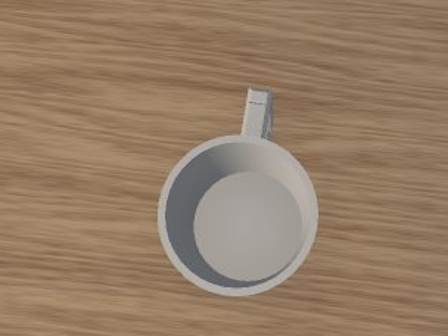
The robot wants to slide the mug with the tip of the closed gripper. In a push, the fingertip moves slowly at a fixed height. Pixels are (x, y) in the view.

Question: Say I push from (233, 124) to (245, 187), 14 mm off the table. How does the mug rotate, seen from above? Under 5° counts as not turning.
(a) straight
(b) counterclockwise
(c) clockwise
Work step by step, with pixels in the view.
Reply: In the view, it goes mostly down.
The center of mass is at (246, 209). Projected to the push's height, it's at (248, 213).
The push's line passes through the center of mass.
Pushing down, through the center of mass, slides it with almost no turn.
Answer: a
